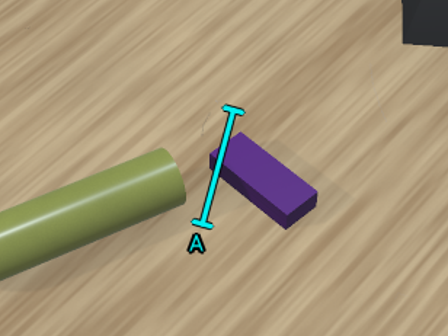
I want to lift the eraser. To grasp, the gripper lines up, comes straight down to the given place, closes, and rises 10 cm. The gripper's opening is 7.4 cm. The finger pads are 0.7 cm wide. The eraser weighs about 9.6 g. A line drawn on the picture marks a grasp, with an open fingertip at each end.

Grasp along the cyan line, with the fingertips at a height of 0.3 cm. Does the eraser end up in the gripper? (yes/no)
no
